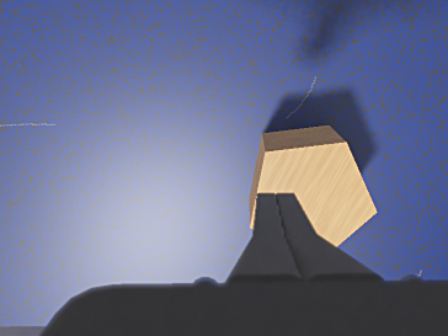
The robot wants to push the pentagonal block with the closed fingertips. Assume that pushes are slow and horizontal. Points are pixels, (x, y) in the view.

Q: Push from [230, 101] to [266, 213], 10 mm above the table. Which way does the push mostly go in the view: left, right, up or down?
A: down

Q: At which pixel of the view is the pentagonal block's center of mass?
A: [305, 185]

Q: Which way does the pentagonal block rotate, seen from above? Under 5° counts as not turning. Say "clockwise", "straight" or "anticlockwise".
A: anticlockwise
